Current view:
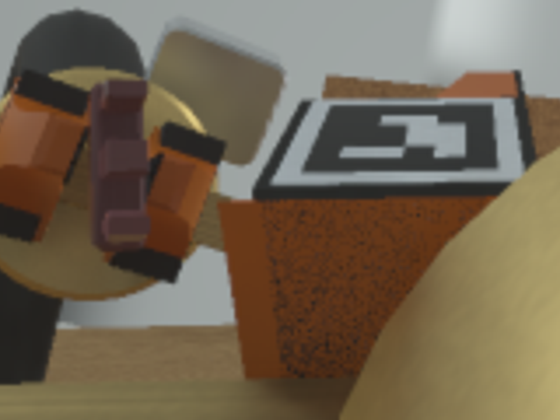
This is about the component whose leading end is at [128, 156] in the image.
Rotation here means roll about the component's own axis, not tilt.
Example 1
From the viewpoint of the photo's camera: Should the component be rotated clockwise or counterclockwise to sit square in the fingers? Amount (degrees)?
21° clockwise
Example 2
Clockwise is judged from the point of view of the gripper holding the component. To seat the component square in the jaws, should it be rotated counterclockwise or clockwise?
Counterclockwise
